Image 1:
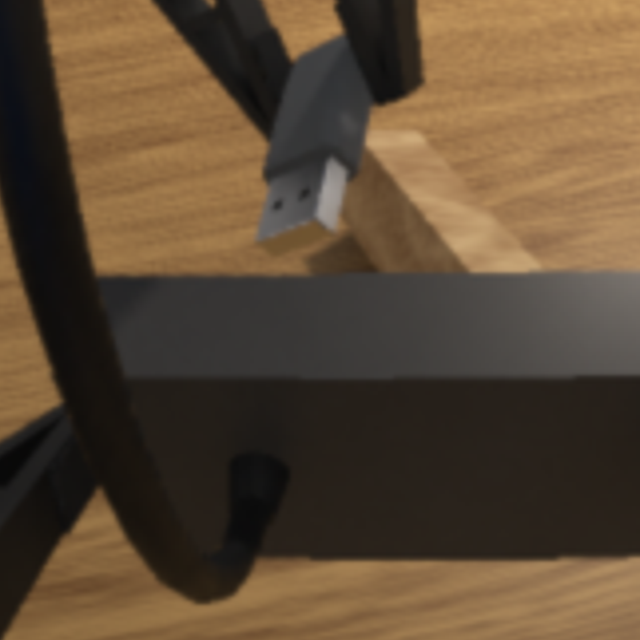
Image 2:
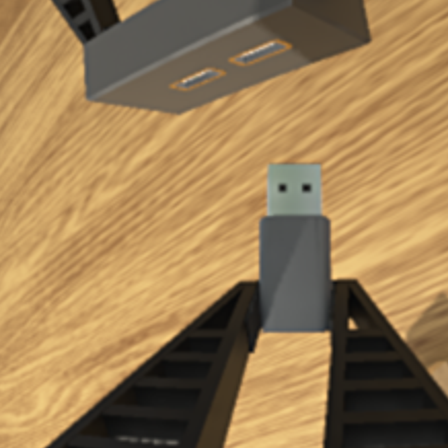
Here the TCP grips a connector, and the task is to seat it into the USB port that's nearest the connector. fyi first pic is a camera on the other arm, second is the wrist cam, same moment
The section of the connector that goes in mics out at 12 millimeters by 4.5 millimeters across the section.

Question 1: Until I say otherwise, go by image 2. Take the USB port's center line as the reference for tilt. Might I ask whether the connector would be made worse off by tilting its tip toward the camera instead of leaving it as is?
No
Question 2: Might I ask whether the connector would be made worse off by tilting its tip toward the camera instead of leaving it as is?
No
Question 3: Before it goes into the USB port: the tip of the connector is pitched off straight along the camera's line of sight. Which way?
Away from the lens
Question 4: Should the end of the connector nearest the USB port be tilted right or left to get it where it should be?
left
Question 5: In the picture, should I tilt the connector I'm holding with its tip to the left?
Yes
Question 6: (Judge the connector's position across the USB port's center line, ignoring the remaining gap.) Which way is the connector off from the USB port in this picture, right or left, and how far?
Right, 4.0 mm
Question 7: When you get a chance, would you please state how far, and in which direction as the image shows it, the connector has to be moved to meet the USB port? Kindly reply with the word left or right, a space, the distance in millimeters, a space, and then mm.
left 4.0 mm
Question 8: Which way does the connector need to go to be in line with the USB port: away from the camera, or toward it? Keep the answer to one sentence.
It needs to go toward the camera.
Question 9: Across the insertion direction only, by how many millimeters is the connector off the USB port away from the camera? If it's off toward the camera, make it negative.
+2.1 mm
